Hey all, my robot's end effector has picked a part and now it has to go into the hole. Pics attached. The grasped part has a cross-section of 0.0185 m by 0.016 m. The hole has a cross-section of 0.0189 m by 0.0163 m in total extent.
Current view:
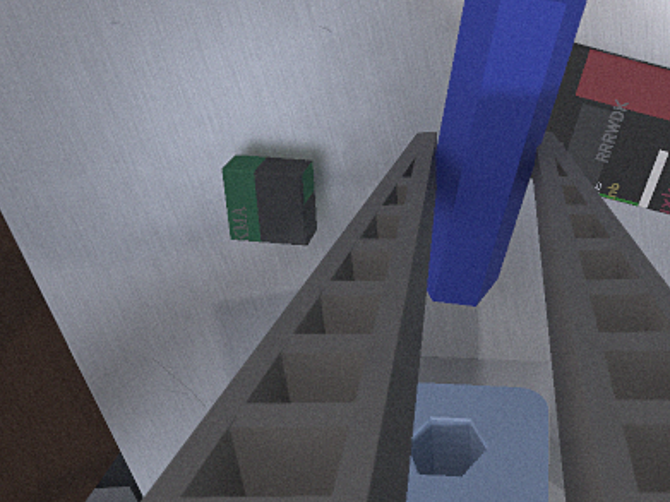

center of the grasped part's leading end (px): (456, 273)
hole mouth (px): (445, 445)
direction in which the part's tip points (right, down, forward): [-0.19, 0.72, 0.67]
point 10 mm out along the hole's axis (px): (444, 412)
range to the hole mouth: 17.9 cm
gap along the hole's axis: 42.7 mm
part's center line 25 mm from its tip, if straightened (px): (453, 169)
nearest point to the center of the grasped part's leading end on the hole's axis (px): (439, 293)
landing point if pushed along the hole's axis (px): (460, 421)
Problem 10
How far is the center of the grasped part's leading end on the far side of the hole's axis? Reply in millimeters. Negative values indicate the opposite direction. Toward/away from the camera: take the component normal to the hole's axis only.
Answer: 7.0
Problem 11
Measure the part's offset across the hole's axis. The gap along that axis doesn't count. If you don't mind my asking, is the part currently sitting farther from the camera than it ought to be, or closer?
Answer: farther
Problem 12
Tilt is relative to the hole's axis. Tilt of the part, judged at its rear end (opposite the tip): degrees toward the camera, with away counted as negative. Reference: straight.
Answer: 19°
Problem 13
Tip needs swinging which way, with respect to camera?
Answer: Toward the camera.
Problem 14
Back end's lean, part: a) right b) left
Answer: a
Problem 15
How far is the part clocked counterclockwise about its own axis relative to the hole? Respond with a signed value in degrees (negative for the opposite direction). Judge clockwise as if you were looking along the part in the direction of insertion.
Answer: 5
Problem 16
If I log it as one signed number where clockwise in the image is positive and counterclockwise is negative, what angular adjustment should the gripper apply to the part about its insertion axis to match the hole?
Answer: 5°
